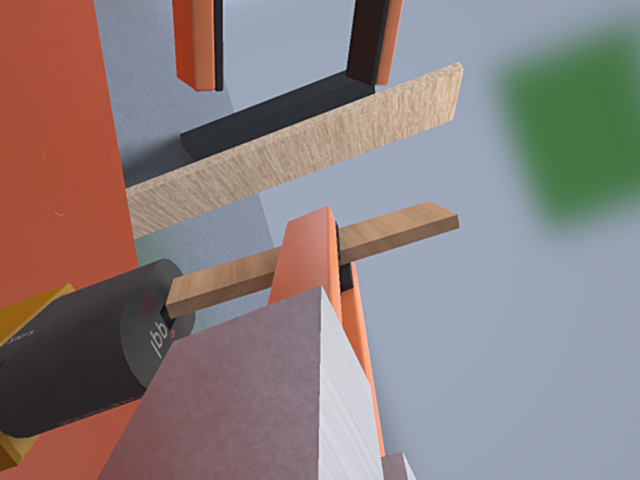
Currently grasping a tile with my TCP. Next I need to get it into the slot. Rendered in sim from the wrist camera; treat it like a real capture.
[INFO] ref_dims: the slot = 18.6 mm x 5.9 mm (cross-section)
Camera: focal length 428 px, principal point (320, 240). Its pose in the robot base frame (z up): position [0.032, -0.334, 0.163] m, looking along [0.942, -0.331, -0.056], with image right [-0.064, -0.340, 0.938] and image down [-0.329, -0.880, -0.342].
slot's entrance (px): (174, 304)
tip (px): (171, 297)
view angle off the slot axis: 66.4°
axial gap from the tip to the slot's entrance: 3.2 mm
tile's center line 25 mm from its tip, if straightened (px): (262, 264)
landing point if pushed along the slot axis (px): (160, 301)

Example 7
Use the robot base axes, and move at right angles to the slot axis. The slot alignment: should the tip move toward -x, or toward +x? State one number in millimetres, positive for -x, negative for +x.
-5.9

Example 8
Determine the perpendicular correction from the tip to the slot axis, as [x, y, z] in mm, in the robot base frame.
[5.9, -4.3, 0.0]

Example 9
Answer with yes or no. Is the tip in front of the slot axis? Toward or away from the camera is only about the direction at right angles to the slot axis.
yes

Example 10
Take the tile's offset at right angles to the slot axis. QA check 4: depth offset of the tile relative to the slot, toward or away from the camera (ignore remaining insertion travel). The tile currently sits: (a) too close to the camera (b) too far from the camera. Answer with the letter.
a

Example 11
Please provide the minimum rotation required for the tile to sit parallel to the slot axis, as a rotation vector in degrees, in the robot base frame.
[-6, -8, 0]

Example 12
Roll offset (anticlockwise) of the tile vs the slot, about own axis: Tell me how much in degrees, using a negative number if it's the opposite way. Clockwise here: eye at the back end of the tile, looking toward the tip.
0.7

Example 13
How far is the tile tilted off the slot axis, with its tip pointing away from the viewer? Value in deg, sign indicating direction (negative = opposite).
-9.7

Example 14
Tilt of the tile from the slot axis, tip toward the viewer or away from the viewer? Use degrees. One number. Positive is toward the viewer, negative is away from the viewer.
9.7

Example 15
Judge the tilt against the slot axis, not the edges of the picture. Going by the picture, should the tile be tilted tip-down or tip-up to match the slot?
tip-down

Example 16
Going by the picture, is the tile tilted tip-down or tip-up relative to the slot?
tip-up
